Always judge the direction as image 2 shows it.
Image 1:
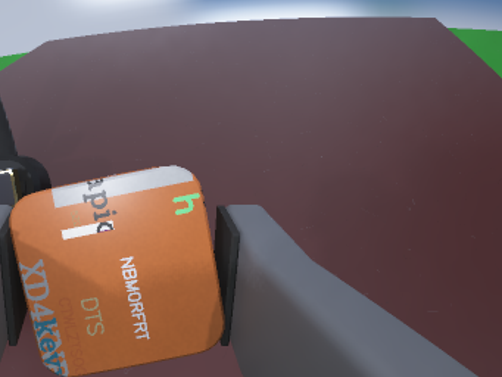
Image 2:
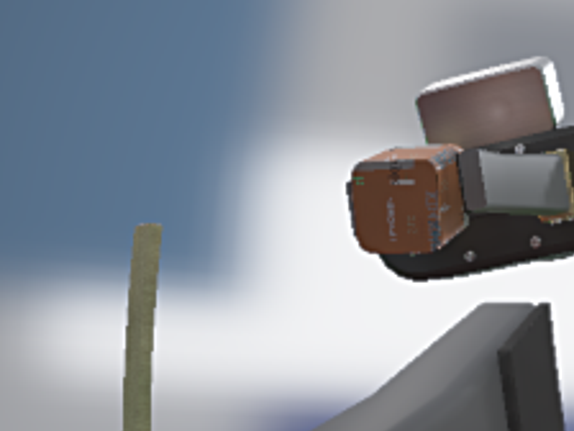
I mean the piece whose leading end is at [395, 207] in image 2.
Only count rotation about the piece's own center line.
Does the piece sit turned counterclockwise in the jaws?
No
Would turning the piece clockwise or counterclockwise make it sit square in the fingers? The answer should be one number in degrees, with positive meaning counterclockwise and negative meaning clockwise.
11
